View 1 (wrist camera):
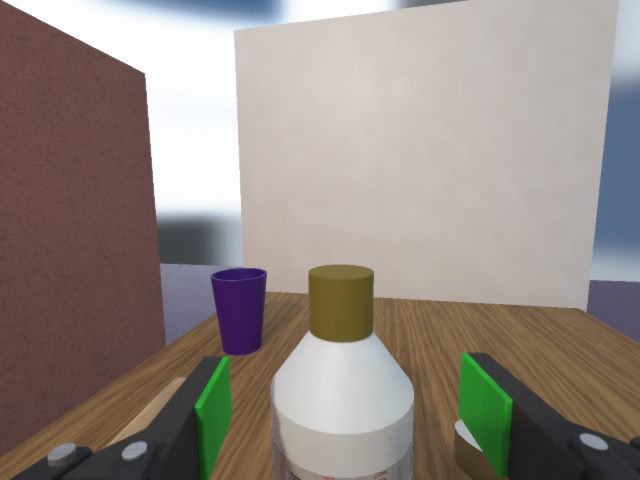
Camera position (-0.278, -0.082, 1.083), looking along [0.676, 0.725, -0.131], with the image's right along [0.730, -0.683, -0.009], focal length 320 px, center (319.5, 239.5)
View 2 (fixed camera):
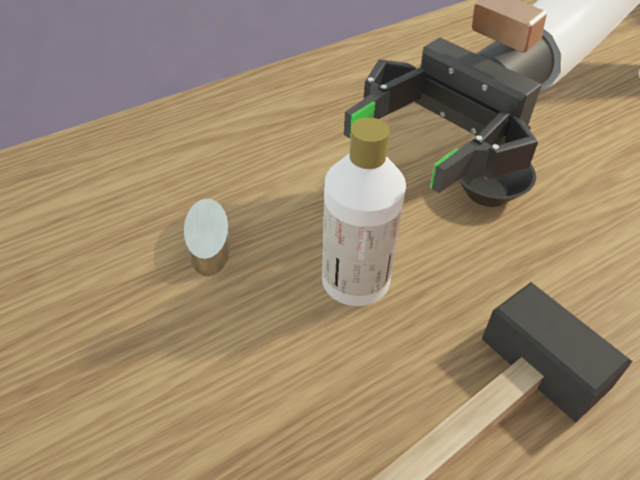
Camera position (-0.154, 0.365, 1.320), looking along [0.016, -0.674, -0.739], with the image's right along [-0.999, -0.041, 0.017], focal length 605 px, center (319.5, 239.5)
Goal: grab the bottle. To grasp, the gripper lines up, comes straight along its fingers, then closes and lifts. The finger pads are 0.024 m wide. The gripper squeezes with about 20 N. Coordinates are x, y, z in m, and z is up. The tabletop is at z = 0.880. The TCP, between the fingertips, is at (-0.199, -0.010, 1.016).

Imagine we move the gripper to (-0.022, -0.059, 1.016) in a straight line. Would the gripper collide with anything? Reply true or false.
true
